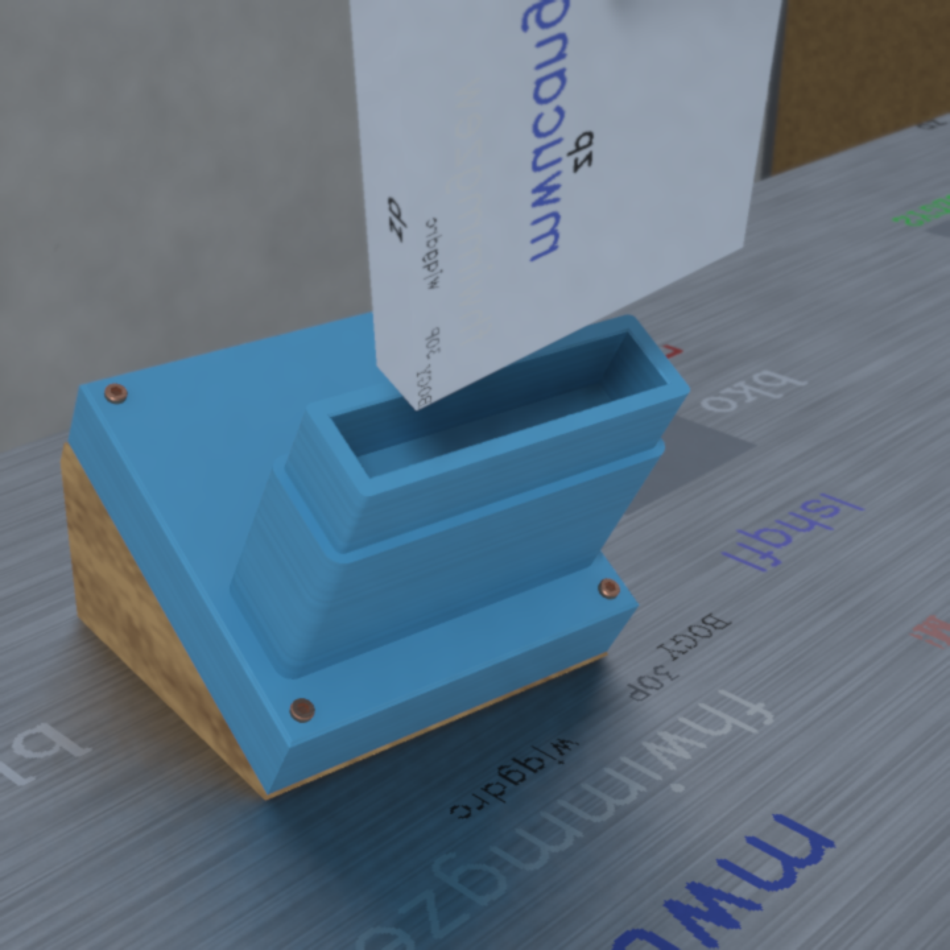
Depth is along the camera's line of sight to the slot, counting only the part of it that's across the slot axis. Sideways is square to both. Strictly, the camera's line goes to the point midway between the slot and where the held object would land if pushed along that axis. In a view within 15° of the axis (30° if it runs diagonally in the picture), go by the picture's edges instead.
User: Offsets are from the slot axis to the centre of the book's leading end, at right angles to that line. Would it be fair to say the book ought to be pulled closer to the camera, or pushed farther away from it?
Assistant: pushed
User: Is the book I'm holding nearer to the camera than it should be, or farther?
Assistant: It's nearer than it should be.
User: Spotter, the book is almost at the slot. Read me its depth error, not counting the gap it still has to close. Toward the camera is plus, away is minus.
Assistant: +5.8 mm
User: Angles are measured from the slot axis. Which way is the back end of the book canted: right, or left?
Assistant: It's canted left.
